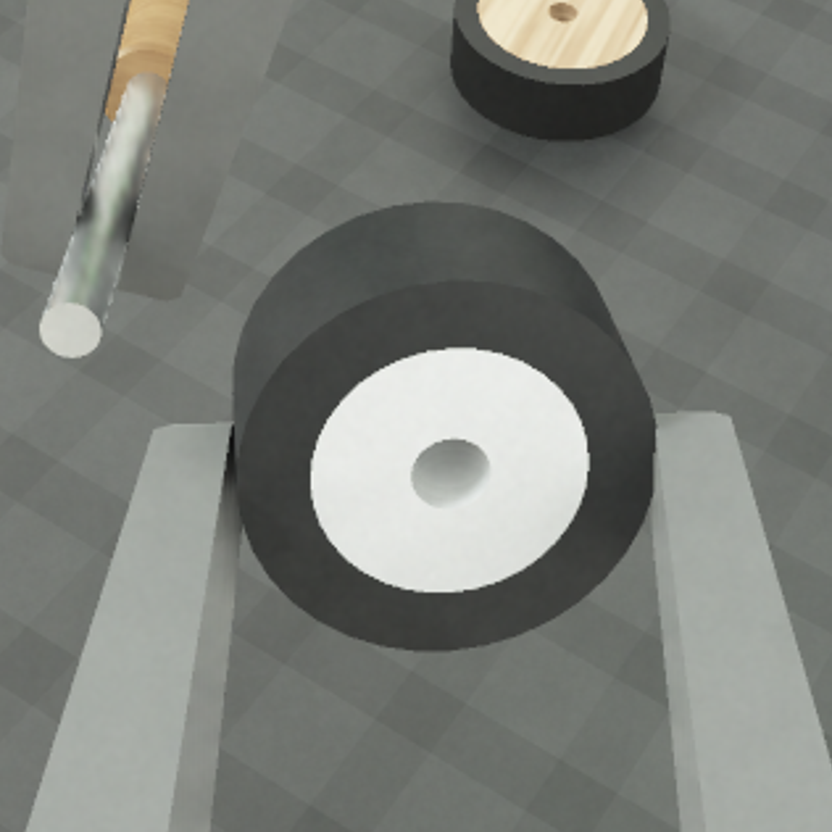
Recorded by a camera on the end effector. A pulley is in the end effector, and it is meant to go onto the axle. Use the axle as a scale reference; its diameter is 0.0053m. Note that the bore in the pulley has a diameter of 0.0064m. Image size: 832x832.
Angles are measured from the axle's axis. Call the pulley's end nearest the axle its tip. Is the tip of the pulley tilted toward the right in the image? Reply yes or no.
no
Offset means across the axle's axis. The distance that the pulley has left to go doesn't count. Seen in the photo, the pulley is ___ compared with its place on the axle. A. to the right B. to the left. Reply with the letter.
A
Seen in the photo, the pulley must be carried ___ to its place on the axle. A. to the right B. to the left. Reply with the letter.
B
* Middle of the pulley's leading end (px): (427, 377)
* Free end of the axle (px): (70, 330)
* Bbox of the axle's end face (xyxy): [39, 303, 101, 357]
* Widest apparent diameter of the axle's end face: 62 px
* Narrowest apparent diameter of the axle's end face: 54 px
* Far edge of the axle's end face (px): (68, 357)
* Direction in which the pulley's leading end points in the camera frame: [-0.16, -0.40, 0.90]
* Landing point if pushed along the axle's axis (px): (425, 355)
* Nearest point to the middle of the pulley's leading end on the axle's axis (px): (63, 352)
